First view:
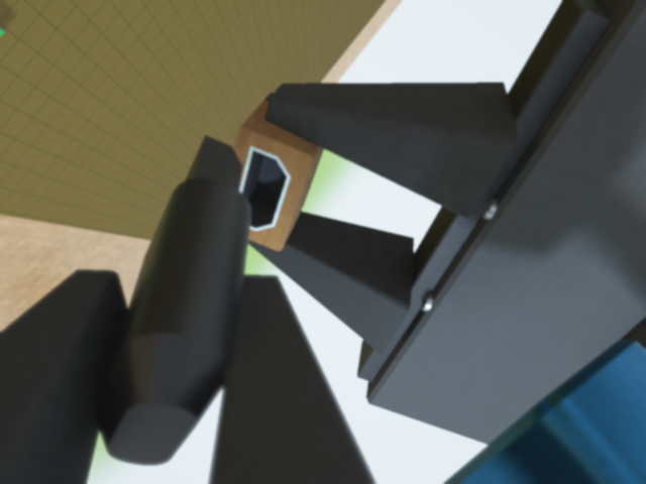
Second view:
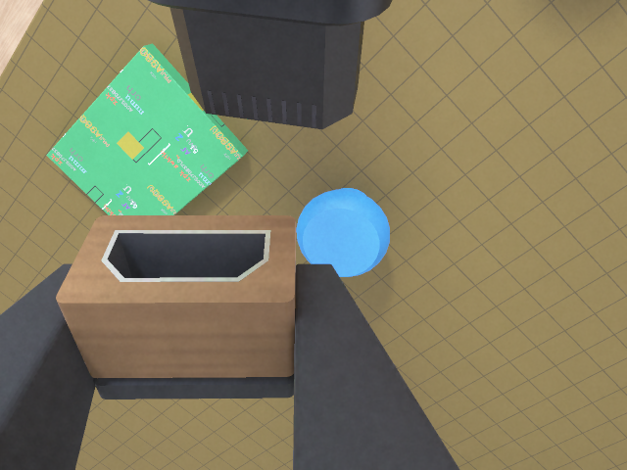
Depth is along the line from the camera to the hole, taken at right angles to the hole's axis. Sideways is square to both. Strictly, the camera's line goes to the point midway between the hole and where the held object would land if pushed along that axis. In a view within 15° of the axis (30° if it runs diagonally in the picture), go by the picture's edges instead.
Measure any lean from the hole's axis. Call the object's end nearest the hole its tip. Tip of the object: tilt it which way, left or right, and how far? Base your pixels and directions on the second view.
4° to the left
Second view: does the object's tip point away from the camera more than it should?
yes
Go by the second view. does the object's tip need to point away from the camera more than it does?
no
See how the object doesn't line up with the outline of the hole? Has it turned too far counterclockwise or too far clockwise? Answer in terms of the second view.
clockwise
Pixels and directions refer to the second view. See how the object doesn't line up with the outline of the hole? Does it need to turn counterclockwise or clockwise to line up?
counterclockwise
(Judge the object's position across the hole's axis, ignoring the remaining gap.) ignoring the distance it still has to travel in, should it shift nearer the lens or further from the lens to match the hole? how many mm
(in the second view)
nearer the lens, 5.1 mm
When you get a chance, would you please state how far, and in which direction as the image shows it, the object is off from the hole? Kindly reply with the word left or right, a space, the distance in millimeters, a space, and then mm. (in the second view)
right 13.6 mm
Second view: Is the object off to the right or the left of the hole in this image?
The right
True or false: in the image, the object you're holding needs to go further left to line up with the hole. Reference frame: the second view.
True
